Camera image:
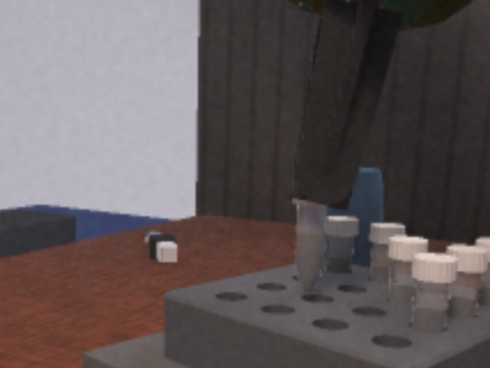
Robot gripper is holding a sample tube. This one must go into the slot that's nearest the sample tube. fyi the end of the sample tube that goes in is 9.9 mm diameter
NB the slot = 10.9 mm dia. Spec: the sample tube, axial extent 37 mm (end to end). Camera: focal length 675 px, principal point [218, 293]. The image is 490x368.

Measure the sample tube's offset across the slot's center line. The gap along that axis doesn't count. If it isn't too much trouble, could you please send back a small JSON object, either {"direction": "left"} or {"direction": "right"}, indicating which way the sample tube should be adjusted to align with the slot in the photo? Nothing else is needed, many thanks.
{"direction": "right"}

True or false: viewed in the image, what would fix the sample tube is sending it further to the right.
True

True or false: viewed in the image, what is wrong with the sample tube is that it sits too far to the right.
False
